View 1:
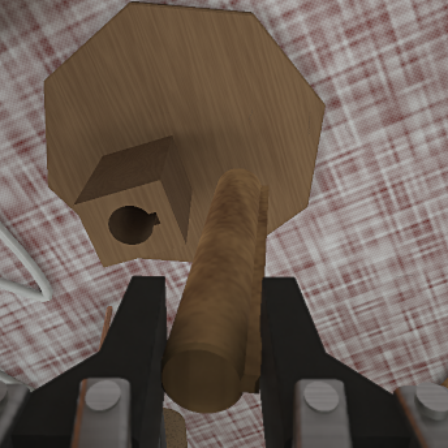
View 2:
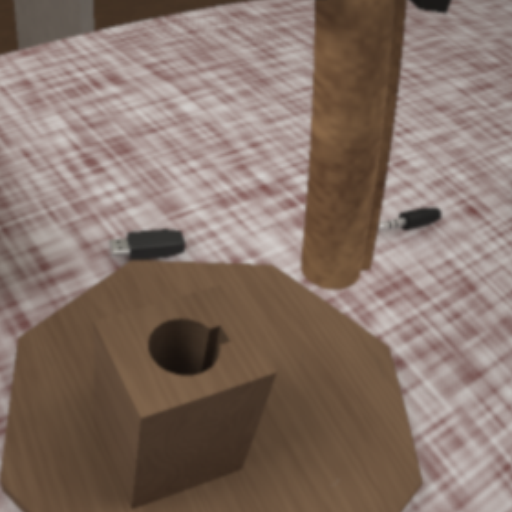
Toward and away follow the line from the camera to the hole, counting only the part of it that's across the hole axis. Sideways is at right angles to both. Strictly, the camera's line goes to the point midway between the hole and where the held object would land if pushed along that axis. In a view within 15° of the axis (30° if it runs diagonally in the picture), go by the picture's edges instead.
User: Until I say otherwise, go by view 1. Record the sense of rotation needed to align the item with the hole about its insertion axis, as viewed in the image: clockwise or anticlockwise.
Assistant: anticlockwise
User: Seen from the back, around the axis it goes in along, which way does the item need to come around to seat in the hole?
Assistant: Counterclockwise
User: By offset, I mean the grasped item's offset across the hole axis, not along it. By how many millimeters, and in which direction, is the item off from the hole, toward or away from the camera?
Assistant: 24 mm toward the camera
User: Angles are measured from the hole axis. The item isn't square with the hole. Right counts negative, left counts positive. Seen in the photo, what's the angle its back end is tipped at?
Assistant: 8°
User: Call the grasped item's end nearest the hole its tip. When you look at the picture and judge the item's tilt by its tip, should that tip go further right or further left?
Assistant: The tip should go further left.
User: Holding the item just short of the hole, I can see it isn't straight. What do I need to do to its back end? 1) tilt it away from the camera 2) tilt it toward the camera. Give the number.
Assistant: 1
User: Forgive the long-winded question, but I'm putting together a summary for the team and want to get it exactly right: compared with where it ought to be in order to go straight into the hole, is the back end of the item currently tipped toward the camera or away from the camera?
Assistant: Toward
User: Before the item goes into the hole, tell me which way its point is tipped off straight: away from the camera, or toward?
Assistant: Away
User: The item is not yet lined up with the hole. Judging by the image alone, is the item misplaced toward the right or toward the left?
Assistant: Toward the right
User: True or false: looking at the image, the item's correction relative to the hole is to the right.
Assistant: False
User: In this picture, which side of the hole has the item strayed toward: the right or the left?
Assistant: It has strayed toward the right.
